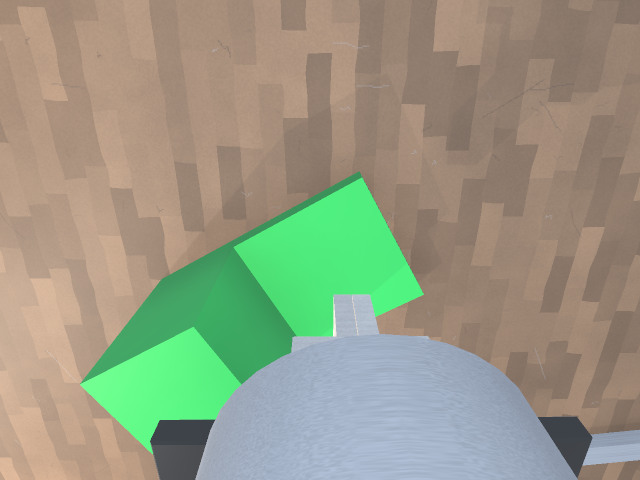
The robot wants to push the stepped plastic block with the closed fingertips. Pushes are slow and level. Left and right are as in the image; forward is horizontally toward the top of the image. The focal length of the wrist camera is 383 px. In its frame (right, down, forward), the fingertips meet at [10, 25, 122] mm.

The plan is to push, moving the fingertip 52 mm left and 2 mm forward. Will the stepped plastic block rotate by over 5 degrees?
Yes.

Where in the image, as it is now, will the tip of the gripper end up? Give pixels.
[188, 314]
